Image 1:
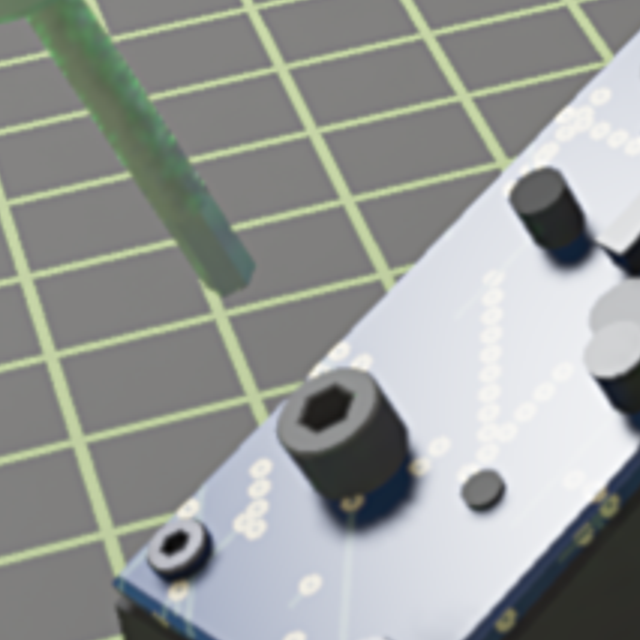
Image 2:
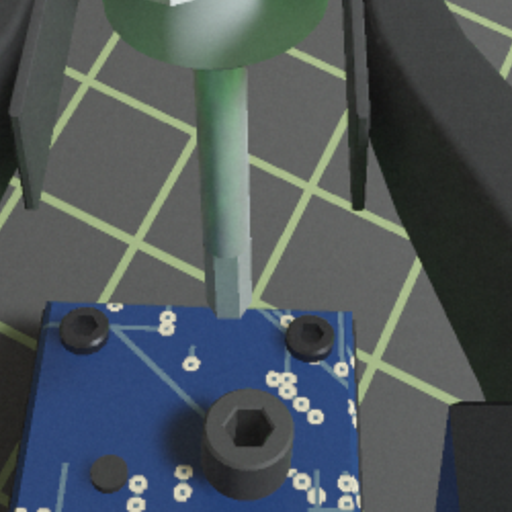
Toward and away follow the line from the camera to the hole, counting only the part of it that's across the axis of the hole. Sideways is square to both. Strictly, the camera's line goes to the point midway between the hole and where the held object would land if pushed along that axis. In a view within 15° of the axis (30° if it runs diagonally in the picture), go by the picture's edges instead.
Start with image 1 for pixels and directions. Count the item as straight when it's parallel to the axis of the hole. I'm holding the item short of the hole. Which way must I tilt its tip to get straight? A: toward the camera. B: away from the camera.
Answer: A
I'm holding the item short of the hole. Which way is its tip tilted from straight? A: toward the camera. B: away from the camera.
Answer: B
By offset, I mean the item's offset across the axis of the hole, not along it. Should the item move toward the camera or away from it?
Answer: away
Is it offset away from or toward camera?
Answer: Toward
